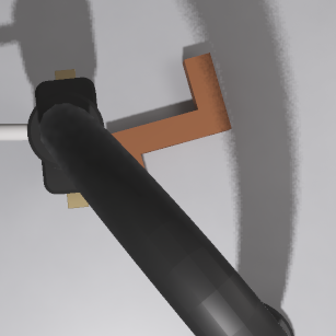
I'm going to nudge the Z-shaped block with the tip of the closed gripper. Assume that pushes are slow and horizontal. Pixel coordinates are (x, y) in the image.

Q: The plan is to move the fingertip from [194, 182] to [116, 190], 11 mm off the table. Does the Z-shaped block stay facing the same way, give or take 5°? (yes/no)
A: no
